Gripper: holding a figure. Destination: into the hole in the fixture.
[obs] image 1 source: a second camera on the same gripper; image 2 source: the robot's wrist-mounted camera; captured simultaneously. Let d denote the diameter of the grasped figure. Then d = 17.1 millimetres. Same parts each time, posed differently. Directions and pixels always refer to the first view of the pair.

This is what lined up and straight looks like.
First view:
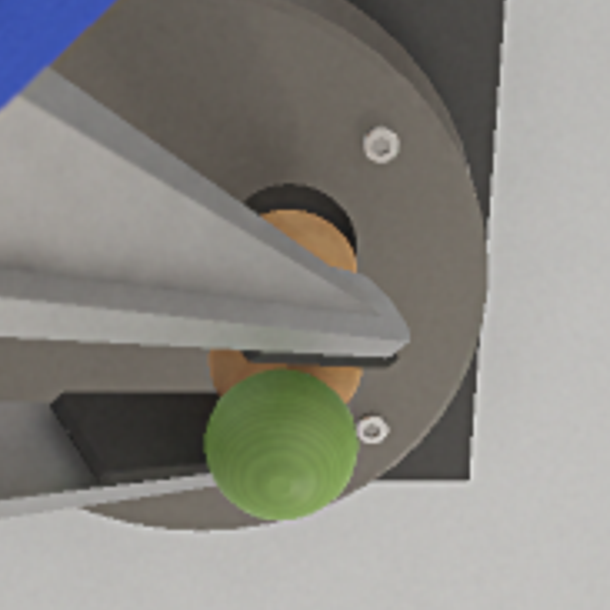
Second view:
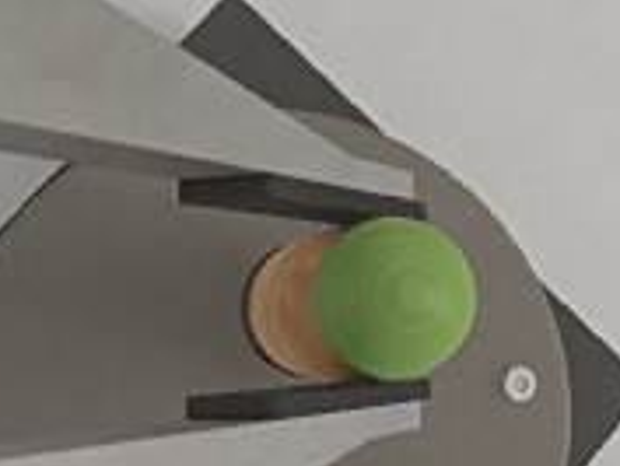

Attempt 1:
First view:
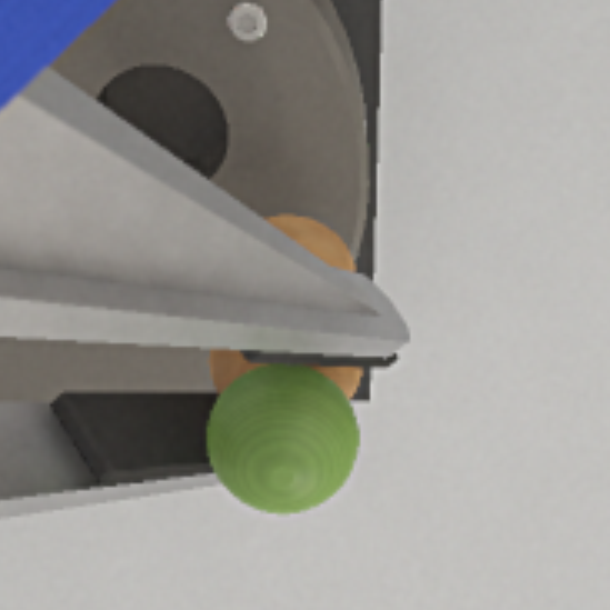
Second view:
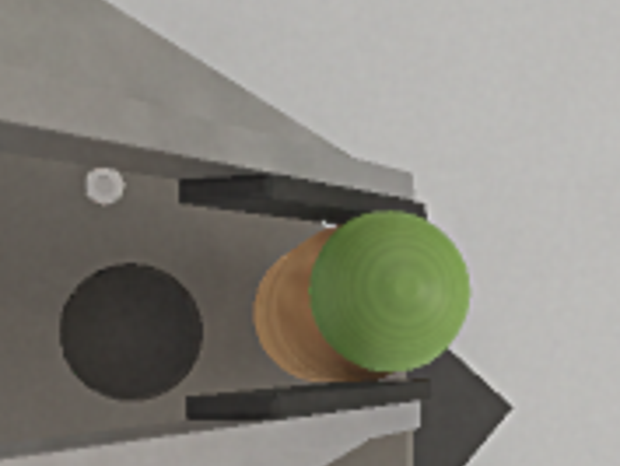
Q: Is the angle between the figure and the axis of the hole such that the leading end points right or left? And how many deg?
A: 0°
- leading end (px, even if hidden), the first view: [289, 277]
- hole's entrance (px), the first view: [159, 132]
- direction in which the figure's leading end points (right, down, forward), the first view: [-0.09, -0.48, 0.87]
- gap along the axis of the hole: 1.01 cm

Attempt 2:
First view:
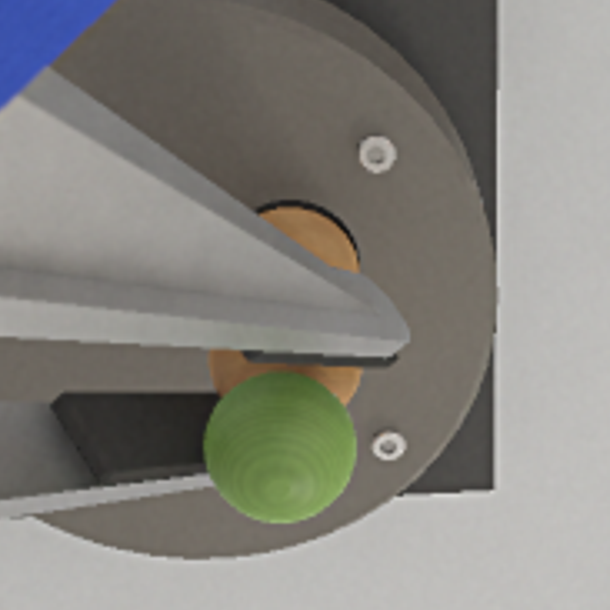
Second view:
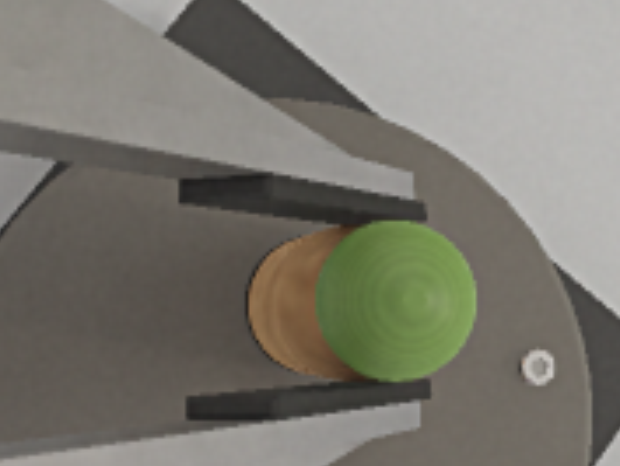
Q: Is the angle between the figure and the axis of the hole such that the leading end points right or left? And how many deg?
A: 1° right
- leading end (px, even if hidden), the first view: [291, 269]
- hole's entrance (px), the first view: [291, 263]
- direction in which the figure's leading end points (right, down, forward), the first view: [-0.08, -0.53, 0.85]
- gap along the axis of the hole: 0.16 cm

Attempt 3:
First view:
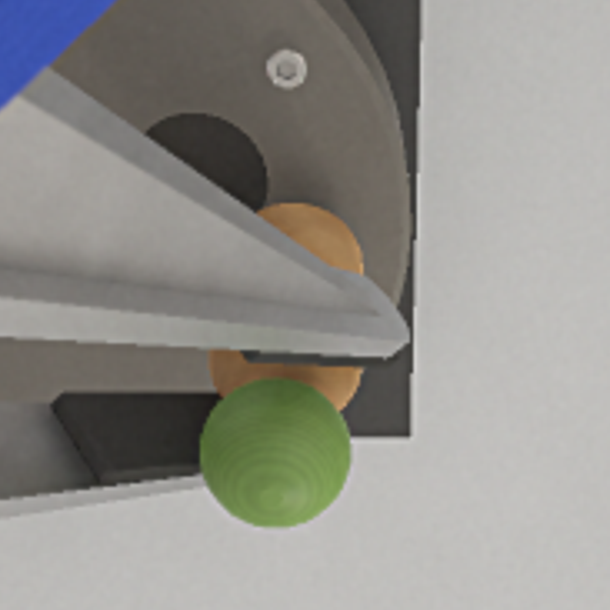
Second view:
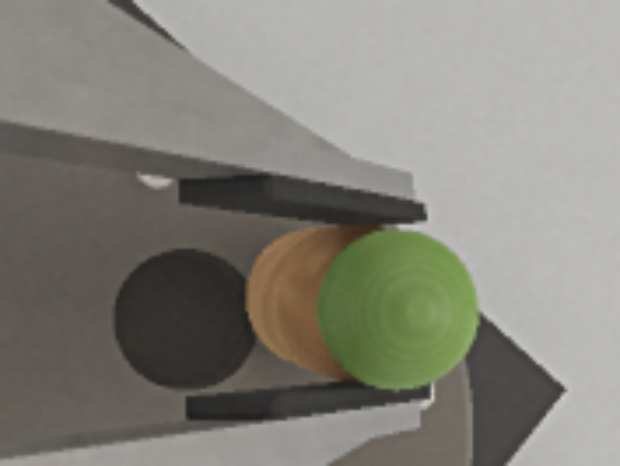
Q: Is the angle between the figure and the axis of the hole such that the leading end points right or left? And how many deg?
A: 1° right
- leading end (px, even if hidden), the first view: [295, 263]
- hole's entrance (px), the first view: [197, 180]
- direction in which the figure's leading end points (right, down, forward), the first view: [-0.05, -0.56, 0.83]
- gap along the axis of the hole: 0.33 cm

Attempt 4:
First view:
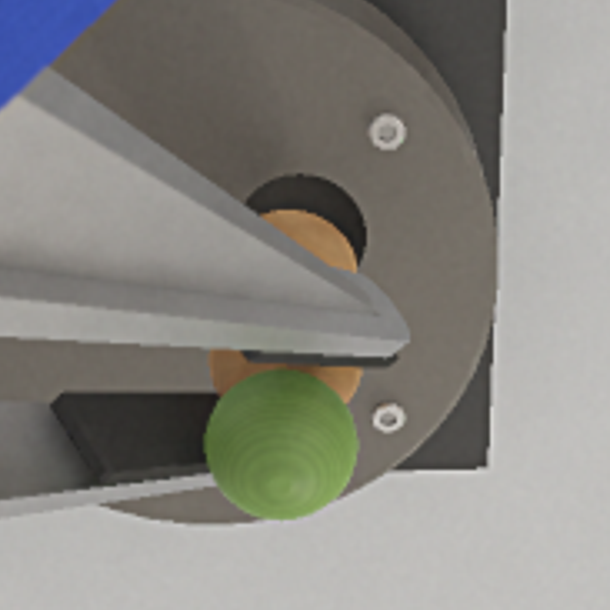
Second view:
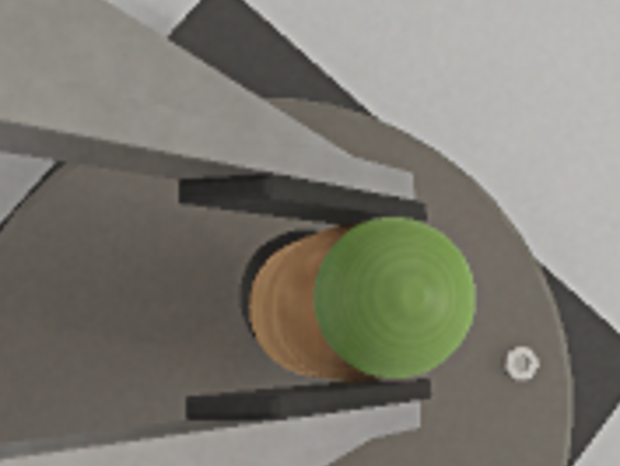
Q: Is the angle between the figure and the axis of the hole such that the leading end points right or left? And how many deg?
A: 0°
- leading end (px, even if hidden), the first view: [290, 271]
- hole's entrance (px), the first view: [301, 236]
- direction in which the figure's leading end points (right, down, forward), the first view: [-0.08, -0.52, 0.85]
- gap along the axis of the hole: 0.90 cm
